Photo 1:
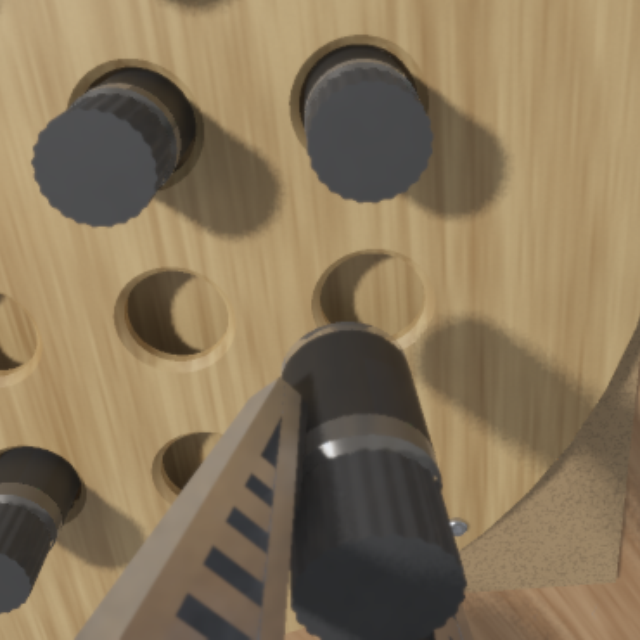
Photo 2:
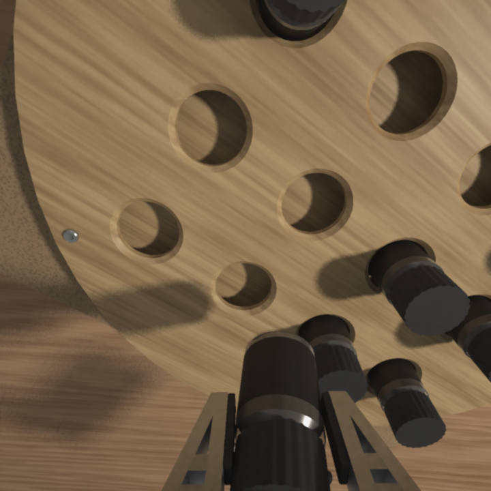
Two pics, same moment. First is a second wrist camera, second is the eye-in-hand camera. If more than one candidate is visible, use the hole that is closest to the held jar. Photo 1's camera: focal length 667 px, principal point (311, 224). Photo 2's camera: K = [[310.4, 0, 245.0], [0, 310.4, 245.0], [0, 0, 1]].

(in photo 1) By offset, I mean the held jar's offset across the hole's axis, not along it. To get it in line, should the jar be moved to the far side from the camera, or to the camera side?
To the far side from the camera, 9 mm.
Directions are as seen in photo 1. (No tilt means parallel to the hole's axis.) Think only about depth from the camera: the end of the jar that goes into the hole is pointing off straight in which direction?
Toward the camera
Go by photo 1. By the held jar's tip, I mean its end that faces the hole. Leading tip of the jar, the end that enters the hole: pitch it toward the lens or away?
Away
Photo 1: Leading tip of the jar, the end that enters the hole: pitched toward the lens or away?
Toward the lens
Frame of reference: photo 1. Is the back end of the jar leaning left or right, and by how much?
Right, 3°
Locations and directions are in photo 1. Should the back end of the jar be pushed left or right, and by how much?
Left, 3°
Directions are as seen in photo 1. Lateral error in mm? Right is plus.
-7 mm
